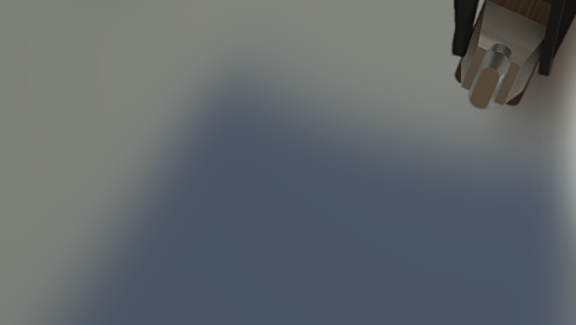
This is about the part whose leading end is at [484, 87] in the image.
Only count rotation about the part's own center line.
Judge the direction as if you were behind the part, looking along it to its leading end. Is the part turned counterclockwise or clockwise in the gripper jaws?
counterclockwise

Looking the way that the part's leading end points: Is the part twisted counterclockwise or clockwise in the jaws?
counterclockwise

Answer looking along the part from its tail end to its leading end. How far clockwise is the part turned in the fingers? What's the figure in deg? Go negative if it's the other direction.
-14

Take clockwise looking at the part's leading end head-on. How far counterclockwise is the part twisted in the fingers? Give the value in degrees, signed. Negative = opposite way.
-14
